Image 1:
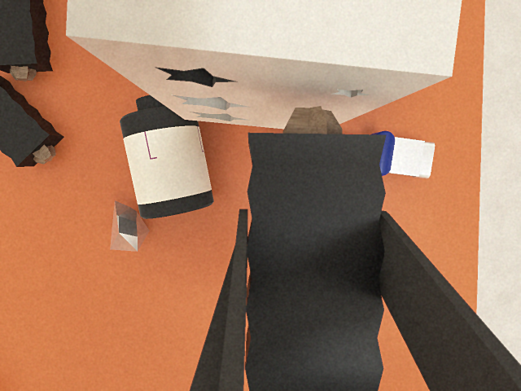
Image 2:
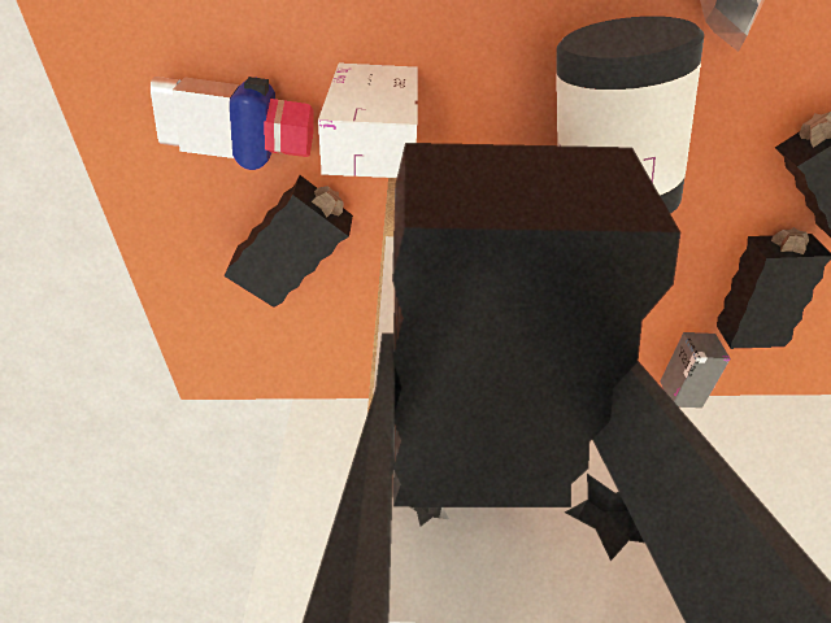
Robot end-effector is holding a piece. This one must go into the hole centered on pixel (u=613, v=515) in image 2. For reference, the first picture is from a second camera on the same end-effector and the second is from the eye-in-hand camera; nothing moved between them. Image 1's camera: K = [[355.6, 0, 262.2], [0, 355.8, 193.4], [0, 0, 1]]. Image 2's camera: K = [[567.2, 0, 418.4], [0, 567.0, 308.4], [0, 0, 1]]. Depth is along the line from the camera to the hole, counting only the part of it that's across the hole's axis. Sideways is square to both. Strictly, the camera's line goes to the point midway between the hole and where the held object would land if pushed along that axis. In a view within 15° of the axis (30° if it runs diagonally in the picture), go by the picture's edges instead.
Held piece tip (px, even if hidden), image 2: (473, 478)
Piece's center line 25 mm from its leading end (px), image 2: (485, 415)
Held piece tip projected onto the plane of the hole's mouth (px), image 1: (312, 92)
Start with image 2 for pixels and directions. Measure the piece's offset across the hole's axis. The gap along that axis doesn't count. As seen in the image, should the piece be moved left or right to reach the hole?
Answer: Right
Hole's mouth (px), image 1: (195, 77)
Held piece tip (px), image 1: (310, 110)
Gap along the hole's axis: 5.3 mm
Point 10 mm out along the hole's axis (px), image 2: (627, 491)
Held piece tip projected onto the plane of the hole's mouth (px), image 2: (470, 491)
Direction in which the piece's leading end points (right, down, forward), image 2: [-0.03, 0.72, 0.70]
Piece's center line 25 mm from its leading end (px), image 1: (309, 194)
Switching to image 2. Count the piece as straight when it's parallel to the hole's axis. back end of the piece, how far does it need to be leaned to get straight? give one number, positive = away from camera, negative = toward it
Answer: +6°
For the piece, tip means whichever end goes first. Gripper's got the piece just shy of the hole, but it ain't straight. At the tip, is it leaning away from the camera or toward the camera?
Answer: Away
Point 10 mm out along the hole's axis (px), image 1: (192, 113)
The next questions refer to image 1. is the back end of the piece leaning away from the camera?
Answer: no
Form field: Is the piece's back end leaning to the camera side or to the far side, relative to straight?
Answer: The back end leans 5° to the camera side.
